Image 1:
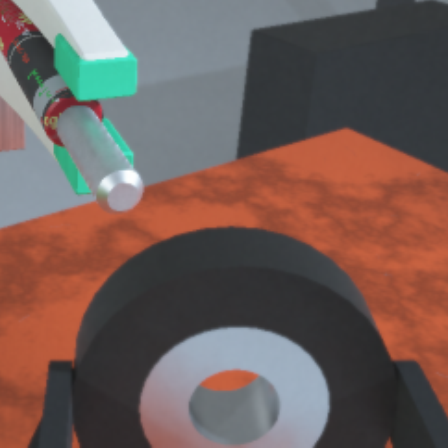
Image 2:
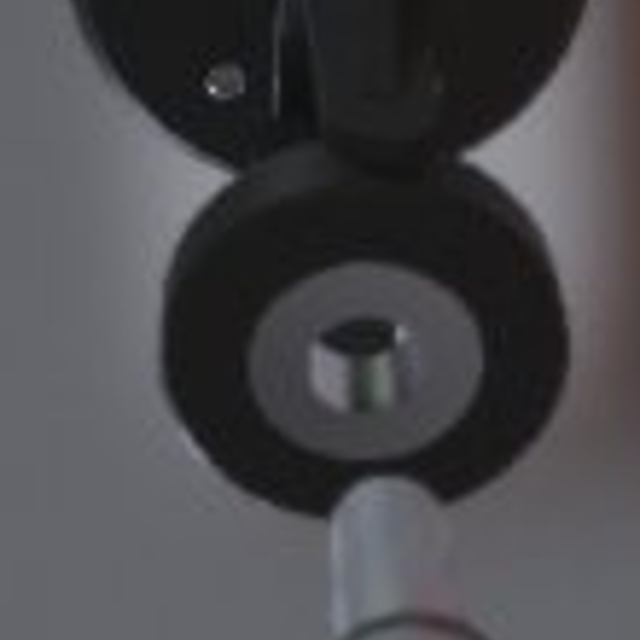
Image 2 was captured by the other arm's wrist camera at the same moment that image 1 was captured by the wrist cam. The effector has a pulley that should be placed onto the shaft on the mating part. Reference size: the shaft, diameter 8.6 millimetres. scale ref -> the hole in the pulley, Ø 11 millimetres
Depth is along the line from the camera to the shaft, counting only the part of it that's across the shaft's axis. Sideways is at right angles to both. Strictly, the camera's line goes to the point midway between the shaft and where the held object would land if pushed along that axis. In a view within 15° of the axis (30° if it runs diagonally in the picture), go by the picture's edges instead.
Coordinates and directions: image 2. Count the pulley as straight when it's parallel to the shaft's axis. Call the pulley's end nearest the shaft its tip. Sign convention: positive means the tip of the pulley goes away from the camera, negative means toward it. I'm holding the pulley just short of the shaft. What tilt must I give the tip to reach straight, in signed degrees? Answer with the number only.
-18
